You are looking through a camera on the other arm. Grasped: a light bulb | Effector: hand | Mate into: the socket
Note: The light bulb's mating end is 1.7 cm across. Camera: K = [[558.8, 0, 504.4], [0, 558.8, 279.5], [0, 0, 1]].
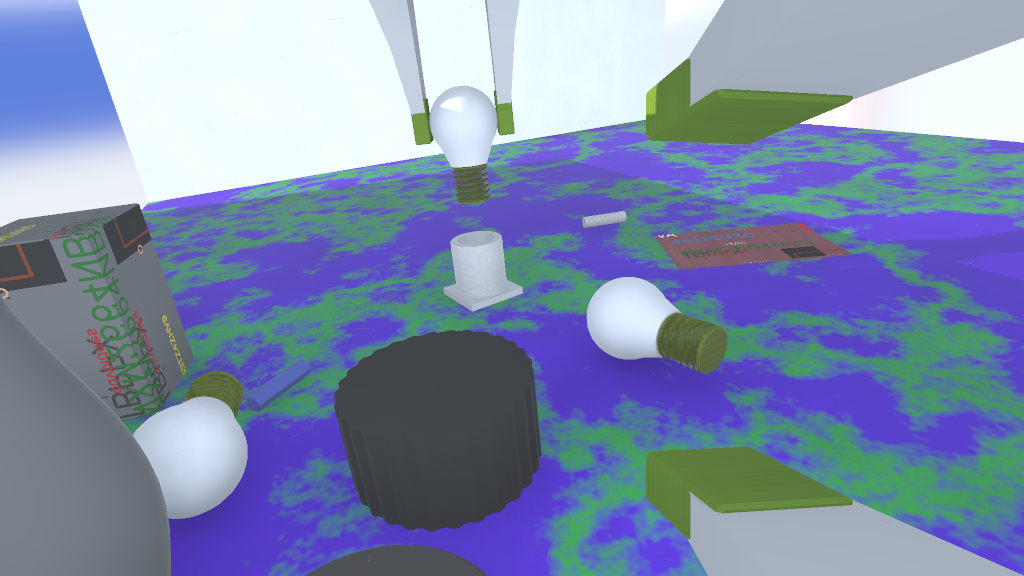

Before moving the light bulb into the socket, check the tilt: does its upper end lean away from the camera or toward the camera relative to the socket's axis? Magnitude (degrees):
Away, 3°
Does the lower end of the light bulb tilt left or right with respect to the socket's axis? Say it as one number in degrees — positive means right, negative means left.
0
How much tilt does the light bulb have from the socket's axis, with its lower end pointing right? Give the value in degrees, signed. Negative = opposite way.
0
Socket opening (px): (475, 238)
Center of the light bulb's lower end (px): (473, 200)
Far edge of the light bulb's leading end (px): (473, 197)
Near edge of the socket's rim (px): (476, 244)
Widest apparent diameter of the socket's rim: 36 px
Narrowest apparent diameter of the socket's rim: 11 px
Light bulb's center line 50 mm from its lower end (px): (459, 90)
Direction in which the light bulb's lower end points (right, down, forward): [0.11, 0.94, 0.32]
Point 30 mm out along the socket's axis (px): (468, 178)
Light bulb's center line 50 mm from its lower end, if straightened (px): (460, 90)
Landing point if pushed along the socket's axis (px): (478, 238)
